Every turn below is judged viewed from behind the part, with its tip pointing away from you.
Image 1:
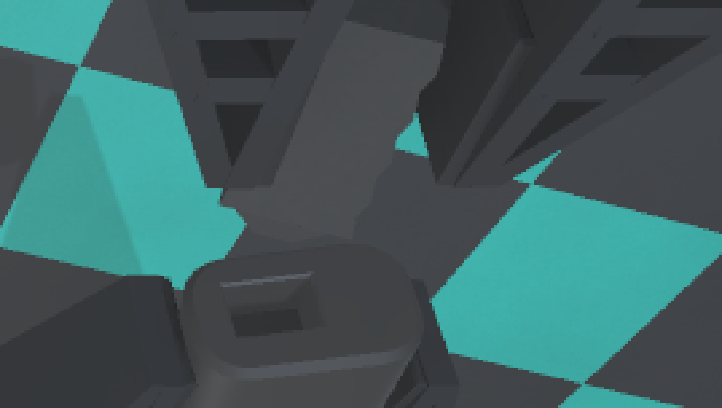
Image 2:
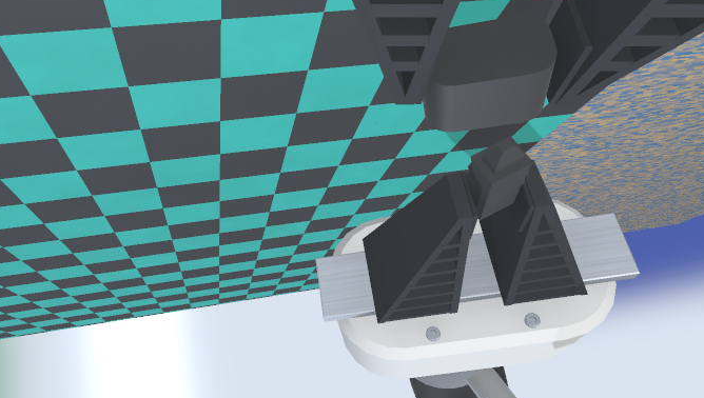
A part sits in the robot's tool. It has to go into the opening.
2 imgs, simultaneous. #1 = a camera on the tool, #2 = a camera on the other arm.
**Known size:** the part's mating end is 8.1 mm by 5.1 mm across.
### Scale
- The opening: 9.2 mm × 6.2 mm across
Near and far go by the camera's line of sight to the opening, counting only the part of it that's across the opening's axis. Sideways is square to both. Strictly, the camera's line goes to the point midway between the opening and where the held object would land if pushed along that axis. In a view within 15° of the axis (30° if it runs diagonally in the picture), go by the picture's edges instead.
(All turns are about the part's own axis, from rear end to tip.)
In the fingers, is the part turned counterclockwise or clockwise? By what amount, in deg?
clockwise, 20 degrees

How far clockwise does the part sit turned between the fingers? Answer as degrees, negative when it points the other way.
20
